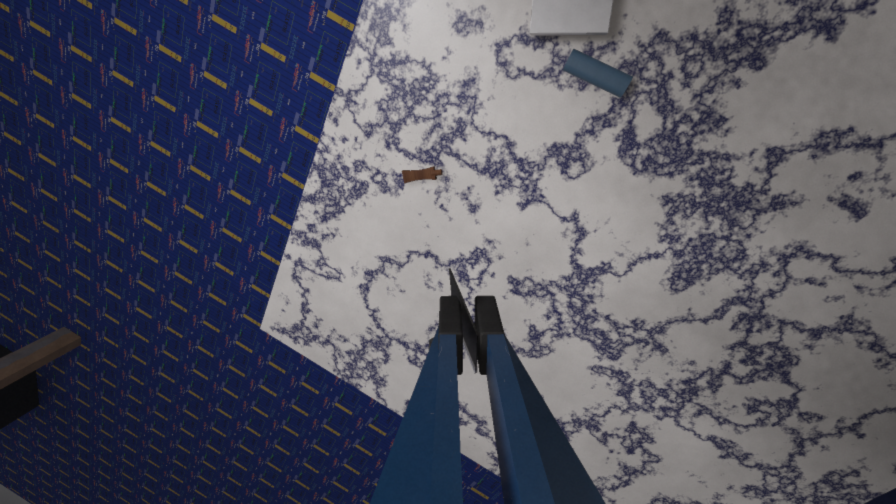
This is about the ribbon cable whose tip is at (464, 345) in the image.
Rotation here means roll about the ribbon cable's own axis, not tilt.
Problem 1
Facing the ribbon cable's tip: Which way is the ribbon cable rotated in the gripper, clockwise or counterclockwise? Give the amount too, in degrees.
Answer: Clockwise, 20°
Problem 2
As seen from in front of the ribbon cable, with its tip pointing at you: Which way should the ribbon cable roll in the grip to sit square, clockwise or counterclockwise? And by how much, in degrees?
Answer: Counterclockwise, 20°
